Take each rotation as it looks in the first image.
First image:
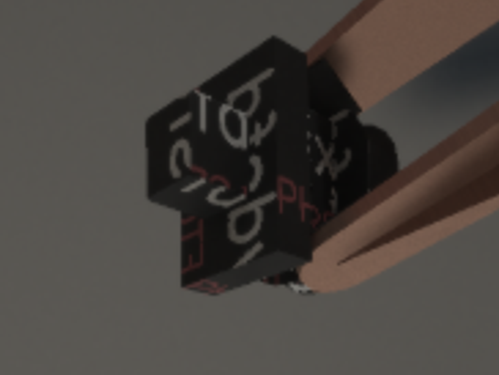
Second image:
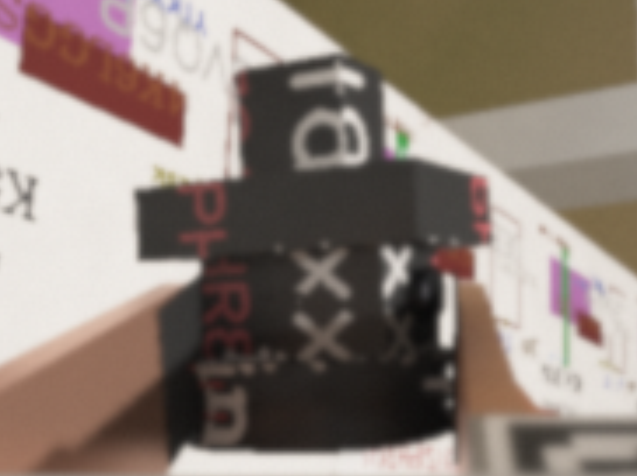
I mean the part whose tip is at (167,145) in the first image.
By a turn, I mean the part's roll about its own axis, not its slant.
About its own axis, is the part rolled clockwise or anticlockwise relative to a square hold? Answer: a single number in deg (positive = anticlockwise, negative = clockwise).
-23
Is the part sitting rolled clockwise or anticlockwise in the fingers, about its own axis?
Clockwise
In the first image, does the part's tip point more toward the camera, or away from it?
Toward
